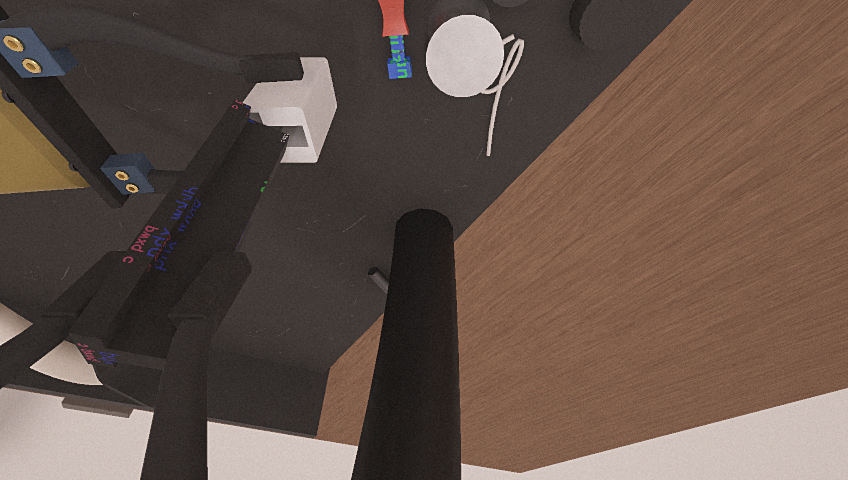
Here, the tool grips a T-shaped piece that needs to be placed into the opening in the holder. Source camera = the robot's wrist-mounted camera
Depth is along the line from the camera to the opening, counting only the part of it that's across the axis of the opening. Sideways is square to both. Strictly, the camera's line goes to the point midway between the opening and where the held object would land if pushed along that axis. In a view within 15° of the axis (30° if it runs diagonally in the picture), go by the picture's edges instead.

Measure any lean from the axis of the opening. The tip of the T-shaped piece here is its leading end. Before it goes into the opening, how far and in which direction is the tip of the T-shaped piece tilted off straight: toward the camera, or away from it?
2° toward the camera
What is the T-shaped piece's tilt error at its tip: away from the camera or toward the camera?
The tip is off by 2° toward the camera.
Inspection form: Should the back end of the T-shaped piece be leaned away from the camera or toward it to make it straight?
The back end should be leaned 2° toward the camera.
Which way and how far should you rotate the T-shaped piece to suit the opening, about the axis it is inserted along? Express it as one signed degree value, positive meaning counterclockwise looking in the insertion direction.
+29°
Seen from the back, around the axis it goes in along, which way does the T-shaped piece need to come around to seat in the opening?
Counterclockwise
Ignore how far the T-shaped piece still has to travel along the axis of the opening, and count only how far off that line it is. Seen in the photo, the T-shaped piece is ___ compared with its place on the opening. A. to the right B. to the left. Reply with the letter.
B
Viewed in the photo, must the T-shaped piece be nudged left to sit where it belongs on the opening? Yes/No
No
